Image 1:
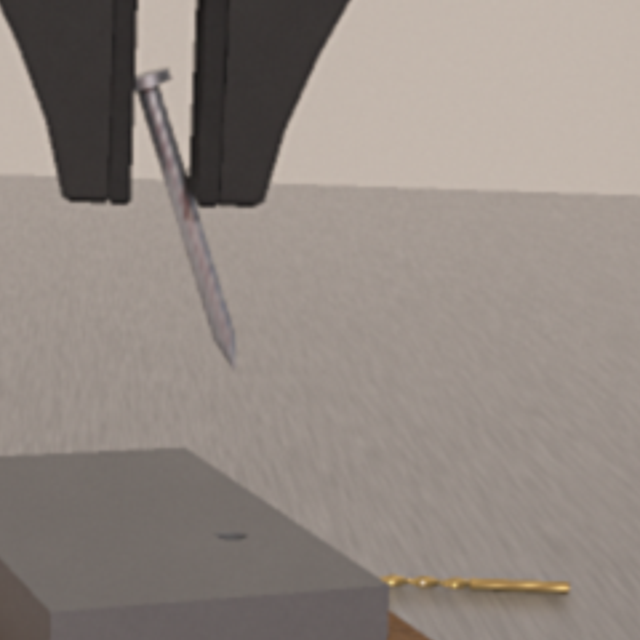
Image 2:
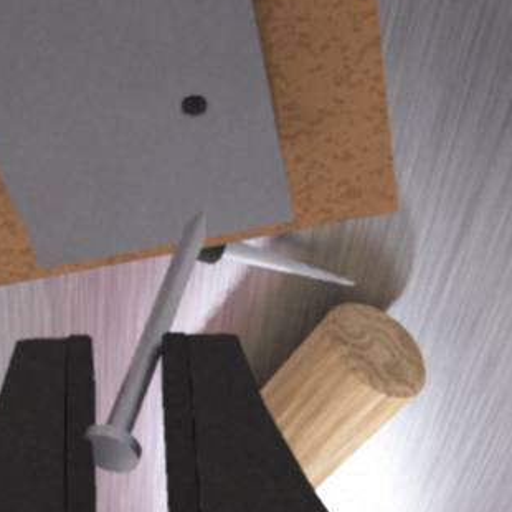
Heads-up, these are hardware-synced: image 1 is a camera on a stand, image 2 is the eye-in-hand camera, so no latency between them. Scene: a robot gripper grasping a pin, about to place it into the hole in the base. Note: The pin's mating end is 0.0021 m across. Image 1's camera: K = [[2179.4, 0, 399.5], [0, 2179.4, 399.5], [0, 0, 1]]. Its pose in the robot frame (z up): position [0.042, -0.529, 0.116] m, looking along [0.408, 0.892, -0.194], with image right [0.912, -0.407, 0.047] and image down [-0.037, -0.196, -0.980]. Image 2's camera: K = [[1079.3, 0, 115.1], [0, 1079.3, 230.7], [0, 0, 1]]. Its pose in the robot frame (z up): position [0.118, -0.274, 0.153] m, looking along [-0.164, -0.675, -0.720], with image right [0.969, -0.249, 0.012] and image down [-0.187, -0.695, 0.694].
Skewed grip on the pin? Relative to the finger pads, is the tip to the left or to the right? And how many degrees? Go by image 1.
19° right

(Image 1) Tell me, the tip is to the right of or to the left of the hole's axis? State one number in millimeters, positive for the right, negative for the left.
-0.2

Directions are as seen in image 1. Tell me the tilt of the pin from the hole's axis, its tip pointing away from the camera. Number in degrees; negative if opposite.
3

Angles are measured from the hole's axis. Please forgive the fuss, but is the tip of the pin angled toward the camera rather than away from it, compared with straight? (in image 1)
No

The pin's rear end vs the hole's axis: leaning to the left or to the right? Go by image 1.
left

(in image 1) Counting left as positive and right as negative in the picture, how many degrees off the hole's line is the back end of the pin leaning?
18°
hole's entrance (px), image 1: (231, 535)
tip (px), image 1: (234, 368)
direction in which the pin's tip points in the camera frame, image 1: [0.27, 0.93, 0.25]
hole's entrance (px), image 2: (194, 106)
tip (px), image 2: (202, 210)
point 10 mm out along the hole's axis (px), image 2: (200, 169)
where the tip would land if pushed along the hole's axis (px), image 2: (192, 106)
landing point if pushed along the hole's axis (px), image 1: (228, 535)
